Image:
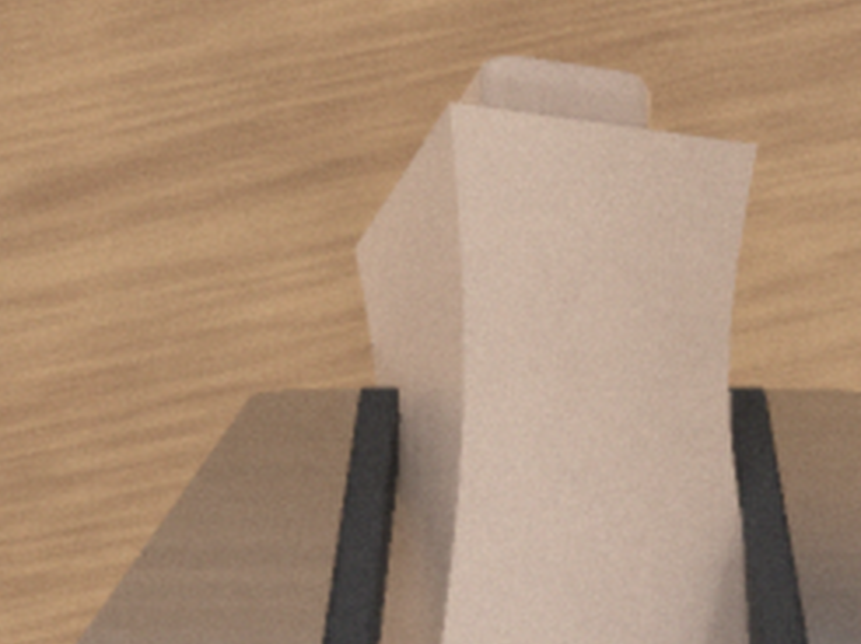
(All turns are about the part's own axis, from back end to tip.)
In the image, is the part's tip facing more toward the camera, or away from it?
Away
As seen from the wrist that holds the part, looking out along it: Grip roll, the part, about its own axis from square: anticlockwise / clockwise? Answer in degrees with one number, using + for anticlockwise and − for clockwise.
-18
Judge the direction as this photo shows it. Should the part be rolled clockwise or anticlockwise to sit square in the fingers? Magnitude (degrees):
Anticlockwise, 18°
